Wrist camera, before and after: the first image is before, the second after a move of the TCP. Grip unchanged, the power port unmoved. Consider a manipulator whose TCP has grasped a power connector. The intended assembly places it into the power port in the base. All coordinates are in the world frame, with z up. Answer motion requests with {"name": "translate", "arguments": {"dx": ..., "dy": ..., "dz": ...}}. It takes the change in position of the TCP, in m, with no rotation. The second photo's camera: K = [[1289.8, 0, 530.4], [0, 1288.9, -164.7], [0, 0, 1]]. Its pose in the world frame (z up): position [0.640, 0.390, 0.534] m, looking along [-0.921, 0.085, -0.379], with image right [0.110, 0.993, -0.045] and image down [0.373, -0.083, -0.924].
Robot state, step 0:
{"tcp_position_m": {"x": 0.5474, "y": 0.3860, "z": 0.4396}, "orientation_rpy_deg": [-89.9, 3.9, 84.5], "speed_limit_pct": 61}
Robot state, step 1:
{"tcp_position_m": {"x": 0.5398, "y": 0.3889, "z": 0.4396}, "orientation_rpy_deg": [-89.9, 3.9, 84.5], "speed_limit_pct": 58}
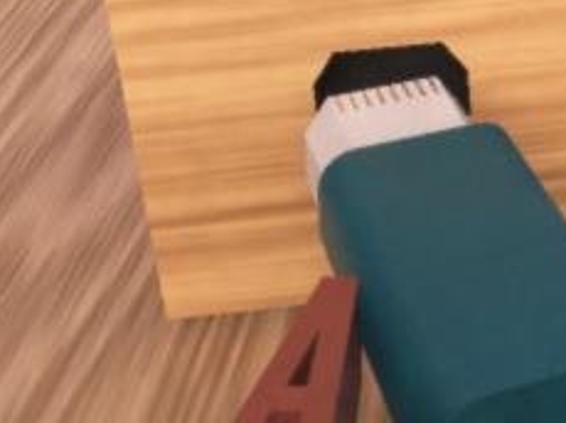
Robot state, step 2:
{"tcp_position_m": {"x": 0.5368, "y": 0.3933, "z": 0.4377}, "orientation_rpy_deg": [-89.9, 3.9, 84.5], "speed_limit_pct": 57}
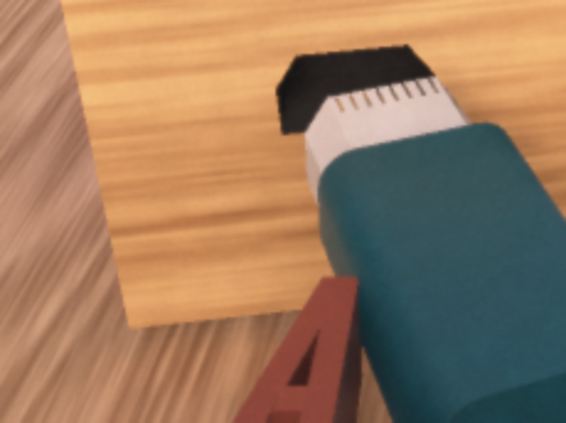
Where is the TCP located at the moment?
{"x": 0.5368, "y": 0.3933, "z": 0.4377}
